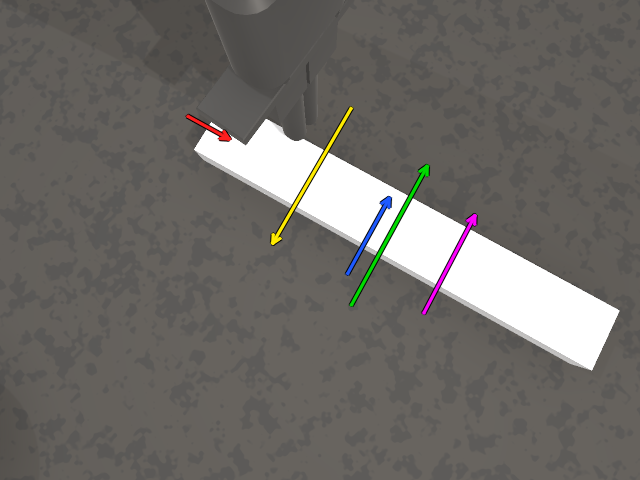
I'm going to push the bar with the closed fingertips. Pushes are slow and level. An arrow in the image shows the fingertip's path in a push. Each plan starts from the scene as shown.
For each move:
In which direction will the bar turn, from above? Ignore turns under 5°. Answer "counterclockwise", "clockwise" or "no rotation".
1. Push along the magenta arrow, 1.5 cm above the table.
counterclockwise
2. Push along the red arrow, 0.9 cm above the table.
no rotation
